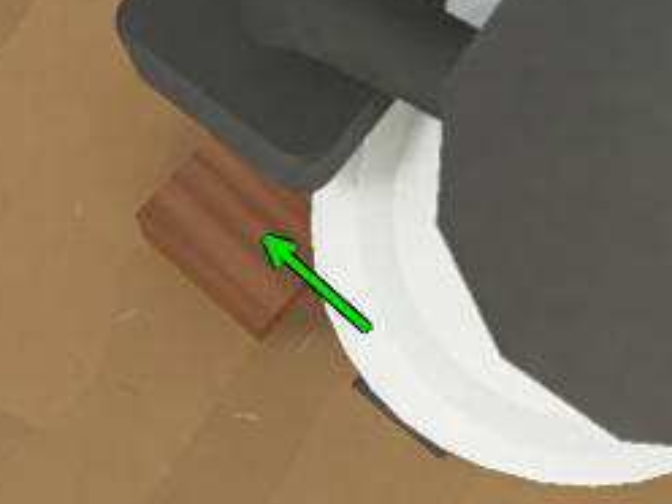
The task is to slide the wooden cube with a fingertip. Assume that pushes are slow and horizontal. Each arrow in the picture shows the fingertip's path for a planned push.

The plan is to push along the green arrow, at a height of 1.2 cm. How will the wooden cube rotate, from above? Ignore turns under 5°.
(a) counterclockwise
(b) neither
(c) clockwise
b
